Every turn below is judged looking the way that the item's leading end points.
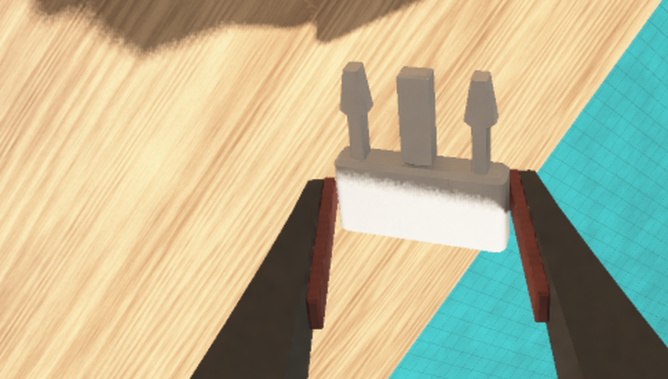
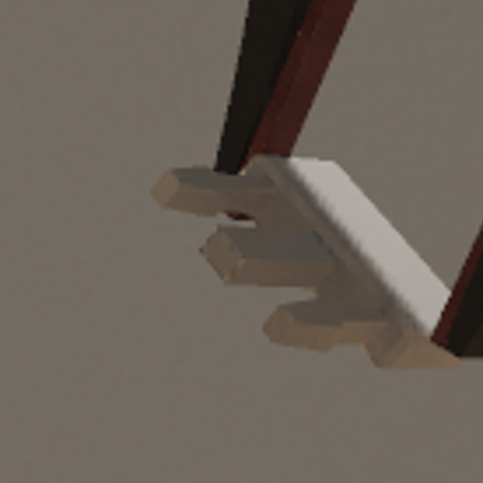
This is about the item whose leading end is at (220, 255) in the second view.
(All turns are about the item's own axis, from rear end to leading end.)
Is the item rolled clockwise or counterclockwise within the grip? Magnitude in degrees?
17 deg counterclockwise

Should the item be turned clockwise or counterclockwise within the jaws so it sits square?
clockwise
